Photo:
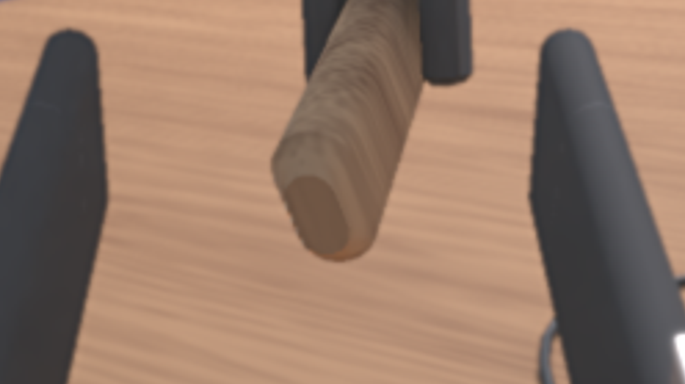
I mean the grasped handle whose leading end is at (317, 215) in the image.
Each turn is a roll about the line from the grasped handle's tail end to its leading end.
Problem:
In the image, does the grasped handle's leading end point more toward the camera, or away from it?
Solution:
Toward
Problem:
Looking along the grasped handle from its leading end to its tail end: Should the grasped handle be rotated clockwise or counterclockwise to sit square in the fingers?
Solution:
Clockwise
